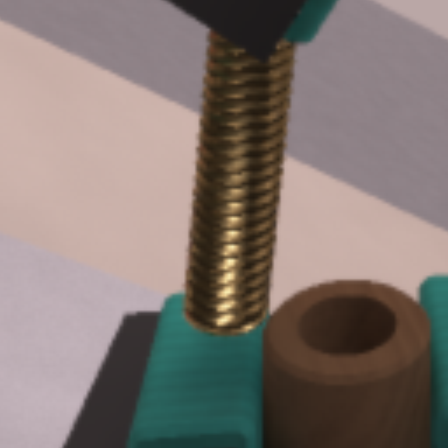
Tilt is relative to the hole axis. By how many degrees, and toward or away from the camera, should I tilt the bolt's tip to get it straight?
4 degrees, toward the camera.
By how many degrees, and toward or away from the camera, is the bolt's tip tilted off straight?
4 degrees, away from the camera.
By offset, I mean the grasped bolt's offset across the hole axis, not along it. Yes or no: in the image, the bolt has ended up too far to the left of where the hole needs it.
Yes
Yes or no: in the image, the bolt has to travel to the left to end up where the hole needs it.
No
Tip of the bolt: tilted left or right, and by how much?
Left by 6°
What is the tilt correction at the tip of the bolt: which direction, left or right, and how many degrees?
Right, 6°
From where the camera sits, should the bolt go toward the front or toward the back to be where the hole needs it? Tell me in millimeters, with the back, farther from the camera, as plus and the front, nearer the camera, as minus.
-2 mm
